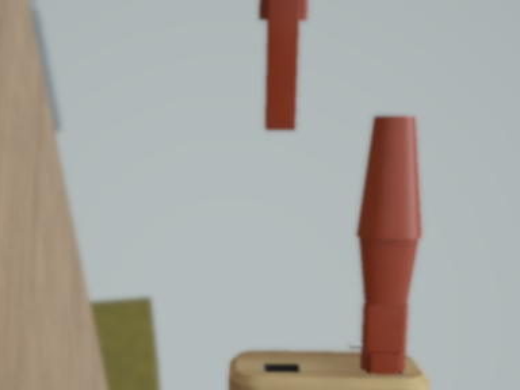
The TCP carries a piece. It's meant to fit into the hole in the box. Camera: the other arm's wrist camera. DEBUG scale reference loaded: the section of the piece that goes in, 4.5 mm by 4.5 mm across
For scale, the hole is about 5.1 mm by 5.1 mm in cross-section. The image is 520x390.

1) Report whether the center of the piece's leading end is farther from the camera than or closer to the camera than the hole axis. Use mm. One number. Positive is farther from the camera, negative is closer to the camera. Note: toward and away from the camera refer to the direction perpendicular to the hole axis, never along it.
3

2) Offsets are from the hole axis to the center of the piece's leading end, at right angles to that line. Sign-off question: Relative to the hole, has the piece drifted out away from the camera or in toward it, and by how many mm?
Out away from the camera, 3 mm

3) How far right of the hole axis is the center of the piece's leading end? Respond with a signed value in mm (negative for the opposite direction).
-1

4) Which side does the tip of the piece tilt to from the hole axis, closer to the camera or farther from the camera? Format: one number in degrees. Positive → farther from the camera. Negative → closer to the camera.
11

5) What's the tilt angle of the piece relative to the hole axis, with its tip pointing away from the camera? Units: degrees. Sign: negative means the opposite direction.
11

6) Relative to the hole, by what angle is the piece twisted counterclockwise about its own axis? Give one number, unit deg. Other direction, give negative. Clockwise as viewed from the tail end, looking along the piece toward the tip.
0
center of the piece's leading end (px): x=279, y=128
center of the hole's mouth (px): x=281, y=367
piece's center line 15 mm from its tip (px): x=282, y=21
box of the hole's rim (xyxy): [264, 363, 299, 372]
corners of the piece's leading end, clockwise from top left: x=264, y=125, x=294, y=125, x=295, y=130, x=264, y=130
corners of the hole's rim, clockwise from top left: x=264, y=363, x=297, y=364, x=299, y=372, x=265, y=371
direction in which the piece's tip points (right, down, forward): [-0.01, 0.92, 0.38]
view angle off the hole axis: 75°
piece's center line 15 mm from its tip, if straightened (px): x=282, y=21
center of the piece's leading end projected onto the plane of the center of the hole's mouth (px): x=274, y=363
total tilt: 11°
